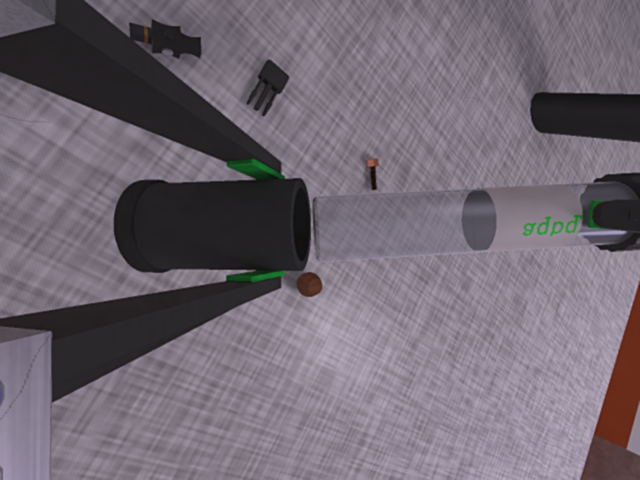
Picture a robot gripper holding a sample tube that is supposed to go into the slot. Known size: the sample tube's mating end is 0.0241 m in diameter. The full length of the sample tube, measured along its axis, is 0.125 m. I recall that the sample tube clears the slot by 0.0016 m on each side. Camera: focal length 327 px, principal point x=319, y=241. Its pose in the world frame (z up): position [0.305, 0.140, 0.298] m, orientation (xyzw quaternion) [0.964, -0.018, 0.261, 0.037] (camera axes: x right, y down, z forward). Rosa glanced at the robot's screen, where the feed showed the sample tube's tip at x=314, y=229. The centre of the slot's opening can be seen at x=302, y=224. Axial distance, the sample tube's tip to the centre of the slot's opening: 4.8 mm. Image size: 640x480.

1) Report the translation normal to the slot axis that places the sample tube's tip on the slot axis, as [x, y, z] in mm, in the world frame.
[0.8, 1.7, -0.9]

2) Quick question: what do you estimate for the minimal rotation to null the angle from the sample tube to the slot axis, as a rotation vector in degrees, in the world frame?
[1, -13, -2]

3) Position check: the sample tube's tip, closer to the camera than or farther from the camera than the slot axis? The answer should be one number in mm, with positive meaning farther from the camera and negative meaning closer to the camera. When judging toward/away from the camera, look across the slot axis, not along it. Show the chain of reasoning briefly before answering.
Leading end at x=314, y=229, slot at x=302, y=224
Gap along the axis ≈ 4.8 mm
Pushed straight in, it lands at x=301, y=229
Its miss has a component of 0.7 px closer to the camera
Scale that way ≈ 0.6 px/mm
Offset = 0.7 / 0.6 = 1.2 mm
=> -1.2

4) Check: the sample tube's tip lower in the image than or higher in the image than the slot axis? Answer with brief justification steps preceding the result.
Leading end at x=314, y=229, slot at x=302, y=224
Gap along the axis ≈ 4.8 mm
Pushed straight in, it lands at x=301, y=229
Its miss has a component of 4.8 px down in the image
Scale that way ≈ 2.69 px/mm
Offset = 4.8 / 2.69 = 1.8 mm
=> lower

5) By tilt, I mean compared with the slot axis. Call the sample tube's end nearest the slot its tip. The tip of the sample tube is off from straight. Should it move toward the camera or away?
away

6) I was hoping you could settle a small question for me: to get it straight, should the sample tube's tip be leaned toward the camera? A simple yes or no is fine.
No

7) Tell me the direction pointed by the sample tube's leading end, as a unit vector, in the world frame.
[-0.89, -0.04, -0.45]

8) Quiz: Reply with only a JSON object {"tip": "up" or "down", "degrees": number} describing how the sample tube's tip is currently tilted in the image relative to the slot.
{"tip": "down", "degrees": 3}

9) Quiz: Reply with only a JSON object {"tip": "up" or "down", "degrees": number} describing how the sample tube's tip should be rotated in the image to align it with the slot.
{"tip": "up", "degrees": 3}

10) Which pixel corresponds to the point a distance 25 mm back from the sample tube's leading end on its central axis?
x=381, y=225

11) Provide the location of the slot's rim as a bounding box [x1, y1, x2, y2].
[293, 187, 309, 261]

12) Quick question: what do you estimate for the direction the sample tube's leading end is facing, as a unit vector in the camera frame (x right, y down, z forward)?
[-1.00, 0.06, -0.06]

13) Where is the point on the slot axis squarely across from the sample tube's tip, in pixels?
x=314, y=224

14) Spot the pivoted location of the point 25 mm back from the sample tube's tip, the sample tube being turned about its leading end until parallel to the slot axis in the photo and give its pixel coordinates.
x=383, y=228
